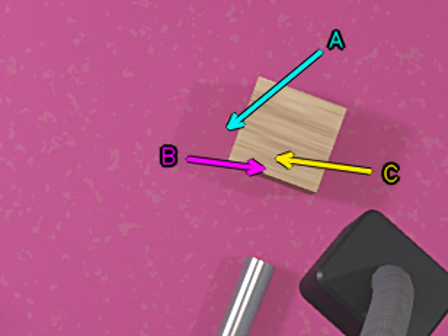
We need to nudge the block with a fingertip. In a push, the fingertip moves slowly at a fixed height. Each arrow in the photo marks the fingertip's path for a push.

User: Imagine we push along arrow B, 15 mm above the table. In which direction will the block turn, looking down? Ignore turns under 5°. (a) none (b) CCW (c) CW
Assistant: b
